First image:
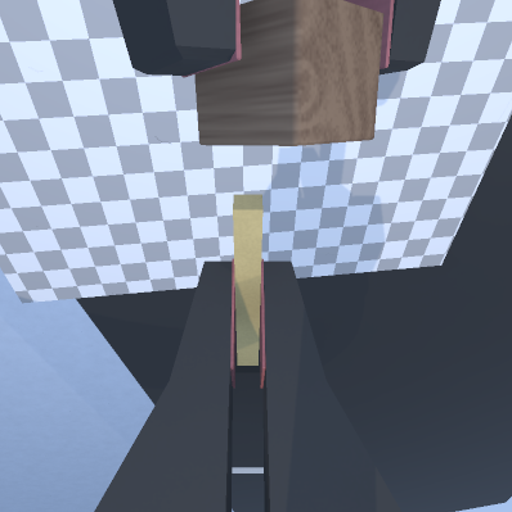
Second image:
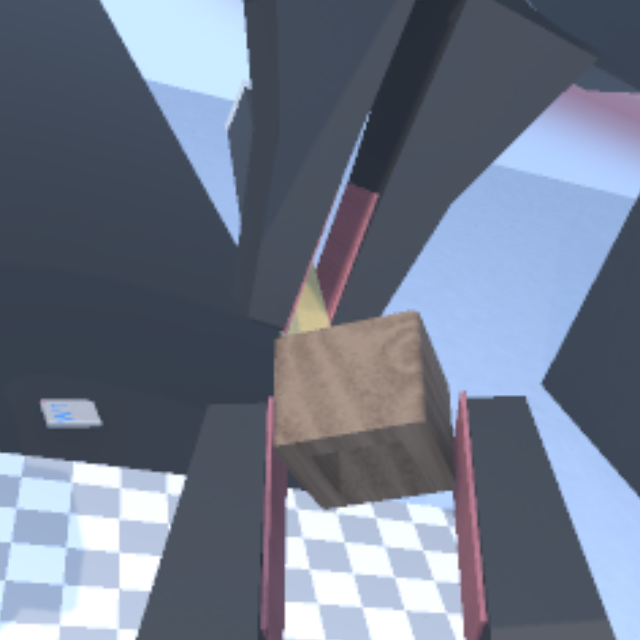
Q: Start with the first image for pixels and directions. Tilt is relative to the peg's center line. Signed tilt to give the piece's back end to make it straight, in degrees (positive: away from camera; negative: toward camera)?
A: -22°
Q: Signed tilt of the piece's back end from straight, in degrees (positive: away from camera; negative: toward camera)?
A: +22°
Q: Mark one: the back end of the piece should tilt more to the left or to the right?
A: right
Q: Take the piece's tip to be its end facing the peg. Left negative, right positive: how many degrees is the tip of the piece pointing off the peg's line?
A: 3°
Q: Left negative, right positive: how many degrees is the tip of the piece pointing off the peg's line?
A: 3°
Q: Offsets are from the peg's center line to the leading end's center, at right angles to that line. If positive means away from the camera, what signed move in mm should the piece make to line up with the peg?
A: +19.8 mm
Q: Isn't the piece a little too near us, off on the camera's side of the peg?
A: Yes
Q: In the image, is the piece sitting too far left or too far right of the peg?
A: Right
